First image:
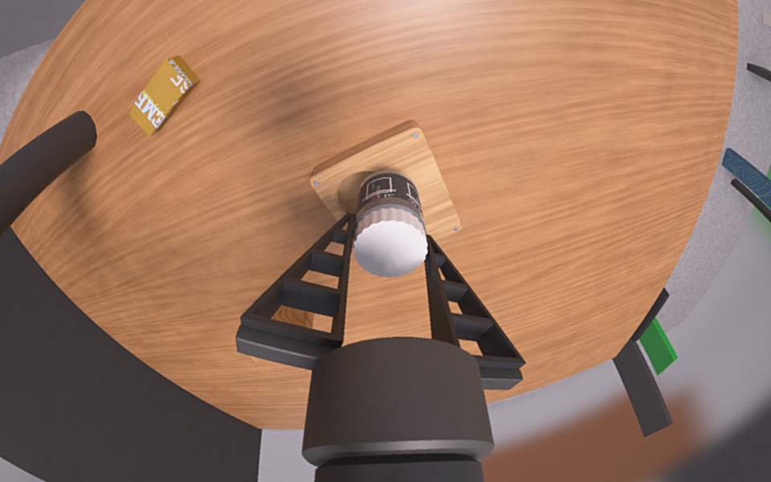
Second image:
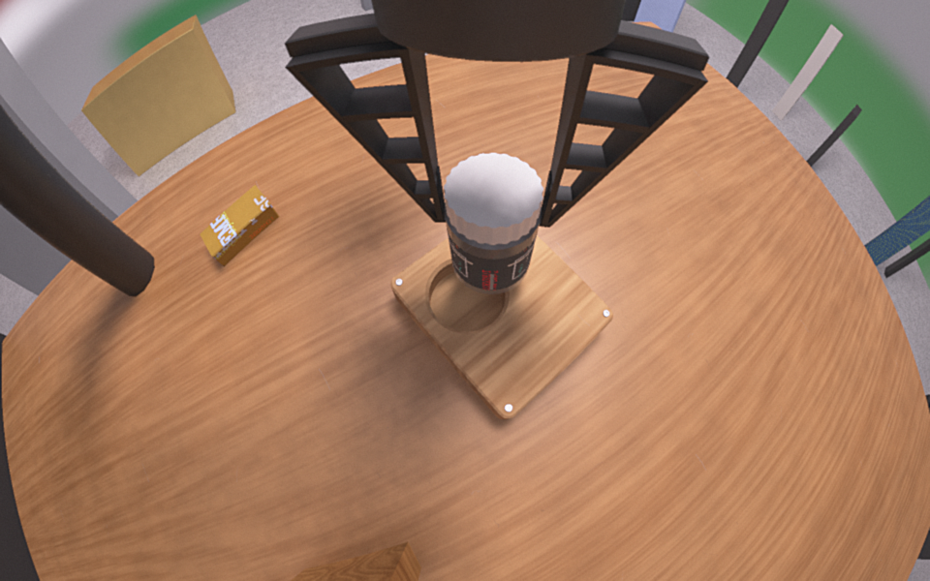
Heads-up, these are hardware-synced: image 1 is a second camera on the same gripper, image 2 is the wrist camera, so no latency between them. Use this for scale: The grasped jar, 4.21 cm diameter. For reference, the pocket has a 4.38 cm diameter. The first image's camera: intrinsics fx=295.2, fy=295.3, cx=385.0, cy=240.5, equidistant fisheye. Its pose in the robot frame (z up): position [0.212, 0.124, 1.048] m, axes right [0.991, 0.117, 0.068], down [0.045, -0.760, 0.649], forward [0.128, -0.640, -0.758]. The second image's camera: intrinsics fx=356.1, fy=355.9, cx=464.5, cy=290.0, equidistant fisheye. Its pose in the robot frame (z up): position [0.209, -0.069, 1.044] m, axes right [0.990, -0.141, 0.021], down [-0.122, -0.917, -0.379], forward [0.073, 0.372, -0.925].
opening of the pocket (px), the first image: (366, 198)
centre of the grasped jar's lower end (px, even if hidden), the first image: (388, 195)
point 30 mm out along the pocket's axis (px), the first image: (366, 222)
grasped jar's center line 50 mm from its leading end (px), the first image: (389, 238)
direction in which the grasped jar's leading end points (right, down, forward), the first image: [-0.01, -0.61, 0.79]
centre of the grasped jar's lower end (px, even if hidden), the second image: (490, 260)
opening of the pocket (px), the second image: (467, 293)
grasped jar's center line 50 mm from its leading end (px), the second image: (493, 203)
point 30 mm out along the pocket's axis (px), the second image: (469, 270)
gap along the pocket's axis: 13 mm
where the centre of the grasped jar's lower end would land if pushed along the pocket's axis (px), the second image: (488, 270)
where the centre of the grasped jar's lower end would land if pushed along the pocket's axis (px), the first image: (386, 186)

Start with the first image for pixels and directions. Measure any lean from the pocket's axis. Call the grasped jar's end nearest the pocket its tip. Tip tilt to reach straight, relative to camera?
2.8° toward the camera.

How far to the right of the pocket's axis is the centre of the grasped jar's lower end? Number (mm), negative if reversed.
16

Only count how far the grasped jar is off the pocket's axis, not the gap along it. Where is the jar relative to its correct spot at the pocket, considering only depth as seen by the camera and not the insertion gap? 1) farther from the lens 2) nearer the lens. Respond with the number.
2

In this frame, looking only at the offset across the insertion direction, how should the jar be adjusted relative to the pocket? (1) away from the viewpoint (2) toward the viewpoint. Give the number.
1

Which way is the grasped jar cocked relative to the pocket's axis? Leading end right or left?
right

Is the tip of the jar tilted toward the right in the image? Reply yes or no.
yes

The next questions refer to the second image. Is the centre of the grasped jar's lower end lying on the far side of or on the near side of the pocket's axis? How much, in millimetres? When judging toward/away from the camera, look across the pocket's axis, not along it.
far side, 16 mm
